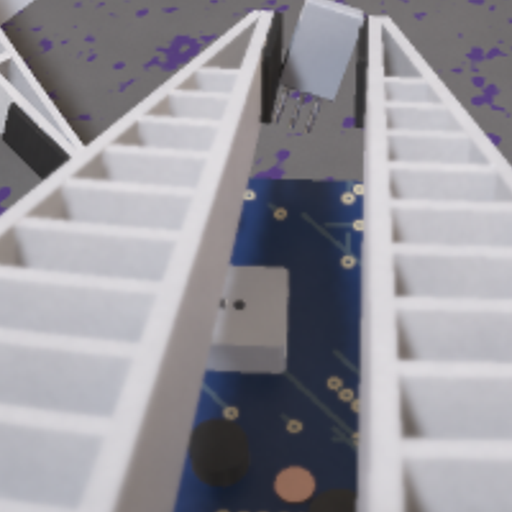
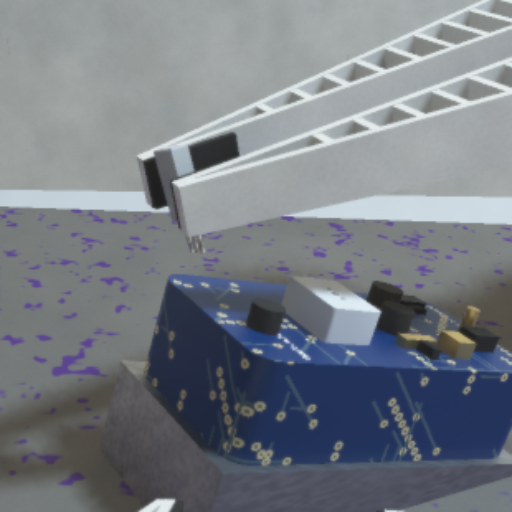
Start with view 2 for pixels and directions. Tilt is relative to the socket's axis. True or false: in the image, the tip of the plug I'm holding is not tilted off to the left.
True

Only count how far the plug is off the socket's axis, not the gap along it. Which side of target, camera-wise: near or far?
Near.

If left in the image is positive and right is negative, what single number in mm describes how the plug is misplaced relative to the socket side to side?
+29.3 mm
